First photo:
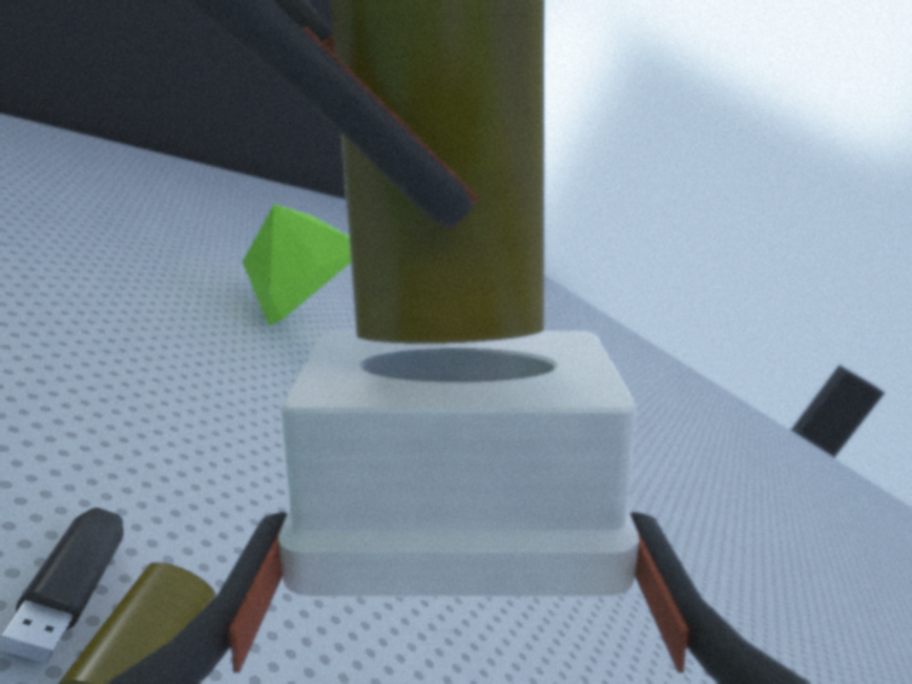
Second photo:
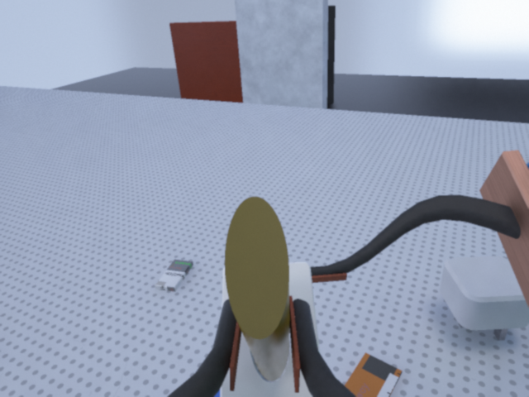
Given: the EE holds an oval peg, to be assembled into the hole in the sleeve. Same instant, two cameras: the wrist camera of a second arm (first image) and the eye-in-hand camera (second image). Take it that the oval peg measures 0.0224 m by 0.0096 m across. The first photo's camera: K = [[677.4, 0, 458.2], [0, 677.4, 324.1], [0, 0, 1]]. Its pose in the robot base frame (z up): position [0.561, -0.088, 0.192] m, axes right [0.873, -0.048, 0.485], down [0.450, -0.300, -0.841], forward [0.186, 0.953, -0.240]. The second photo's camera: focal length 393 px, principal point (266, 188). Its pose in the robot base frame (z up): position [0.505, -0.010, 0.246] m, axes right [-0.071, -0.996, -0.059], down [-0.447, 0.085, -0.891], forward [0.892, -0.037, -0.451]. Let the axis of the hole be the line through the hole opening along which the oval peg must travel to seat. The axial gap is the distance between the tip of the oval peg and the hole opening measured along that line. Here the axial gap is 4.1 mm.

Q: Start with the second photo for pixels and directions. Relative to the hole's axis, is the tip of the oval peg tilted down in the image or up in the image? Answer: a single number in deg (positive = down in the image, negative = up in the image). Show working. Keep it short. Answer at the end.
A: Tip at (269, 330)
30 mm back along its center line: (262, 293)
If it were straight, that would be at (272, 287)
The difference has a component of 5.2 px down in the image
At about 5.32 px/mm, that's 5.2 / 5.32 = 1.0 mm
Its rear end leans asin(1.0 / 30) = 2° that way, so its tip points up in the image
Answer: -2

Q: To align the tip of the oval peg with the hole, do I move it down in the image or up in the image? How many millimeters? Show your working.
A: Tip at (269, 330), hole at (269, 331)
Gap along the axis ≈ 4.1 mm
Pushed straight in, it lands at (269, 335)
Its miss has a component of 3.9 px down in the image
Scale that way ≈ 4.04 px/mm
Offset = 3.9 / 4.04 = 1.0 mm
Answer: 1.0 mm up

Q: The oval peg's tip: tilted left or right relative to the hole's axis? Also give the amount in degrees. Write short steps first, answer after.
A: Tip at (269, 330)
30 mm back along its center line: (262, 293)
If it were straight, that would be at (272, 287)
The difference has a component of 9.4 px left
At about 5.47 px/mm, that's 9.4 / 5.47 = 1.7 mm
Its rear end leans asin(1.7 / 30) = 3° that way, so its tip points right
Answer: 3 deg right

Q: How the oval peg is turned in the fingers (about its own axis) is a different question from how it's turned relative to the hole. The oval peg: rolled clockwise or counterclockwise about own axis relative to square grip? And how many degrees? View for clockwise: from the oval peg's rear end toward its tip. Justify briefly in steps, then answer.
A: Across its tip, its midline runs from (250, 332) to (288, 329)
Square in the fingers, that would run from (250, 330) to (289, 331)
So it's rolled about 5° counterclockwise
Answer: 5 deg counterclockwise
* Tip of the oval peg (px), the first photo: (450, 331)
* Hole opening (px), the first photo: (458, 364)
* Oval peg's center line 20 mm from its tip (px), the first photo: (444, 158)
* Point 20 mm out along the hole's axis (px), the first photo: (458, 196)
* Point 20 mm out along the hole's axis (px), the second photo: (270, 306)
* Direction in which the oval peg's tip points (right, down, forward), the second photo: [0.05, 0.53, 0.84]
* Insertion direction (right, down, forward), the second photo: [-0.01, 0.56, 0.83]
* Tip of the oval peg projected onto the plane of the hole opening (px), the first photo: (450, 363)

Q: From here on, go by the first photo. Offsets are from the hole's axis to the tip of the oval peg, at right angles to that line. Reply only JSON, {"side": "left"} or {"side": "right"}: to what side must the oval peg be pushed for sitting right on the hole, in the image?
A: {"side": "right"}
